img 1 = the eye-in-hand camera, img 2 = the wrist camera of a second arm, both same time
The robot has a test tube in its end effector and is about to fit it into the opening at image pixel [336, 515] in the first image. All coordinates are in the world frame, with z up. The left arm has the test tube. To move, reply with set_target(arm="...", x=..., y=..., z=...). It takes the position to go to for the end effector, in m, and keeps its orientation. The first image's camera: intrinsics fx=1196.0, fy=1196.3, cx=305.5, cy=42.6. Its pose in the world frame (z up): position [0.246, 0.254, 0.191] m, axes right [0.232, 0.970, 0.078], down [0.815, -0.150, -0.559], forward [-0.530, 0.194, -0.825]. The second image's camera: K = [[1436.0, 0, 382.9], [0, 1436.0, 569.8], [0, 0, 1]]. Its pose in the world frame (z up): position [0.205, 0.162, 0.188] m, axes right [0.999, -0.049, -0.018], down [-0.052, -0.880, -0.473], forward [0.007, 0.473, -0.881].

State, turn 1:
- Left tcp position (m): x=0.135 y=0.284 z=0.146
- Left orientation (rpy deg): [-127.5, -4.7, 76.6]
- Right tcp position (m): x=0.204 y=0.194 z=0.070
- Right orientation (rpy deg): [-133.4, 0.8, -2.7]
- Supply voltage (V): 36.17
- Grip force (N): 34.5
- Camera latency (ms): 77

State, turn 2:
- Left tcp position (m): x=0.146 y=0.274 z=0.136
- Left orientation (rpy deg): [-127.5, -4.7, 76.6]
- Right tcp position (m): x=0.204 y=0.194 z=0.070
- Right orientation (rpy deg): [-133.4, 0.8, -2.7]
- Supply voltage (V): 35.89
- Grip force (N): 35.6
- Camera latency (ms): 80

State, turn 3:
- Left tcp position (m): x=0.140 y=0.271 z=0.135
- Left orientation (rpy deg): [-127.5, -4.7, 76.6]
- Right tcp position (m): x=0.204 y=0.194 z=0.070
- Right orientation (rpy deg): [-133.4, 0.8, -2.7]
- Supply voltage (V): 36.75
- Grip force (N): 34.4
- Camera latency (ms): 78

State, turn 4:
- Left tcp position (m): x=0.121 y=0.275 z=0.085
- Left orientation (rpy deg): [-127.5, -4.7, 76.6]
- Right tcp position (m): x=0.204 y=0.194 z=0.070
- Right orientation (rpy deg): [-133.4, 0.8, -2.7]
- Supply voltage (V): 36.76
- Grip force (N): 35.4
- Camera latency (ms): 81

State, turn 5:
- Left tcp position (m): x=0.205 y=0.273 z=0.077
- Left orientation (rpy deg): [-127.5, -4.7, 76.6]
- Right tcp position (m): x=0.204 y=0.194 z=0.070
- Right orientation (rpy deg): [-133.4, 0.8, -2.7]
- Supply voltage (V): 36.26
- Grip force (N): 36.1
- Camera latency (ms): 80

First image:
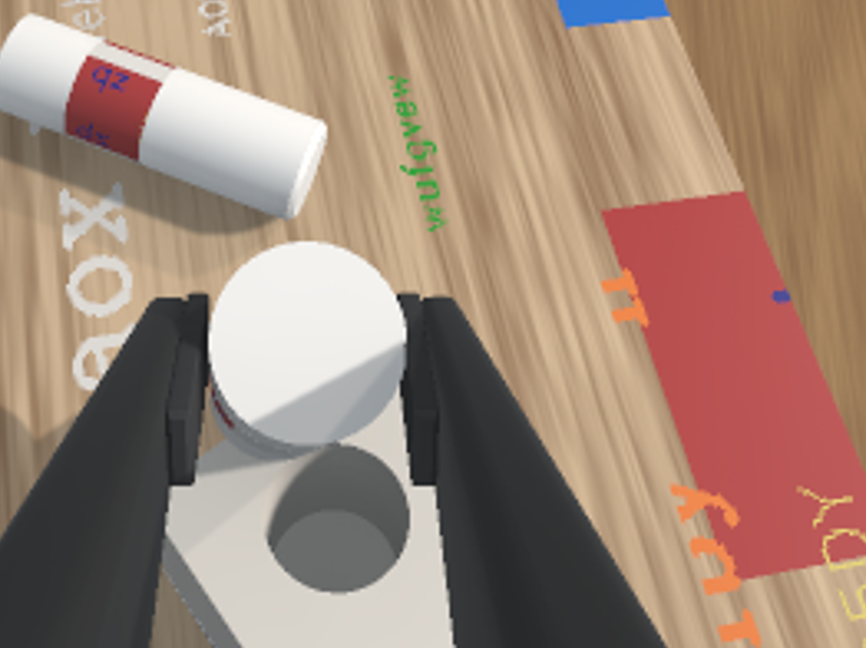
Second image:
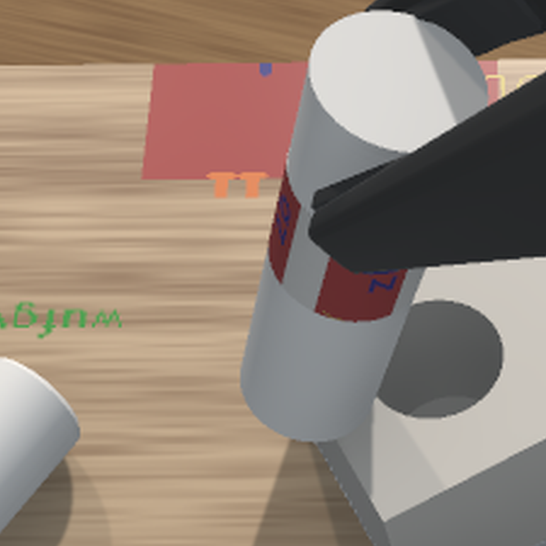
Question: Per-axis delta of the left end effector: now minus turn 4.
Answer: x=0.084 y=-0.002 z=-0.008
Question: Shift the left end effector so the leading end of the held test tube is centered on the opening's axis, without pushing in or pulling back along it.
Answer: set_target(arm="left", x=0.222, y=0.277, z=0.079)
